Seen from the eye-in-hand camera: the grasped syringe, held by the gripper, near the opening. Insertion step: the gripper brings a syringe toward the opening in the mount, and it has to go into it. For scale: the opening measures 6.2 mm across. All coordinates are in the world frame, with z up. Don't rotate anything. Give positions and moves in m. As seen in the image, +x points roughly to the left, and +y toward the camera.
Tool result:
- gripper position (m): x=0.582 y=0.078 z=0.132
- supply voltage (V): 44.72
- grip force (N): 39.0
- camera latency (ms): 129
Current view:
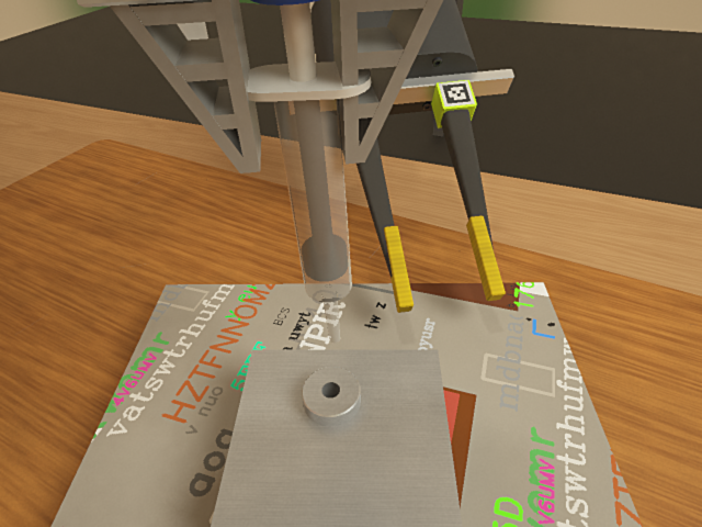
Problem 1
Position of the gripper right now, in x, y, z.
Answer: x=0.582 y=0.078 z=0.132

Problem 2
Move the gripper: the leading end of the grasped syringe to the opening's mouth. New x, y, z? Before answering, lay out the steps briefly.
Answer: Now at x=0.582 y=0.078 z=0.132
Move by x=0.003 y=-0.001 z=-0.028
x: 0.582 + 0.003 = 0.585
y: 0.078 - 0.001 = 0.077
z: 0.132 - 0.028 = 0.104
So: x=0.585 y=0.077 z=0.104

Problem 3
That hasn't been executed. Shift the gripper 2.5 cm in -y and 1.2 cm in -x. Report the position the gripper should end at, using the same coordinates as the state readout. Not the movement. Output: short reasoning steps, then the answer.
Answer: Now at x=0.582 y=0.078 z=0.132
Move by x=-0.012 y=-0.025 z=0.000
x: 0.582 - 0.012 = 0.570
y: 0.078 - 0.025 = 0.053
z: 0.132 + 0.000 = 0.132
So: x=0.570 y=0.053 z=0.132
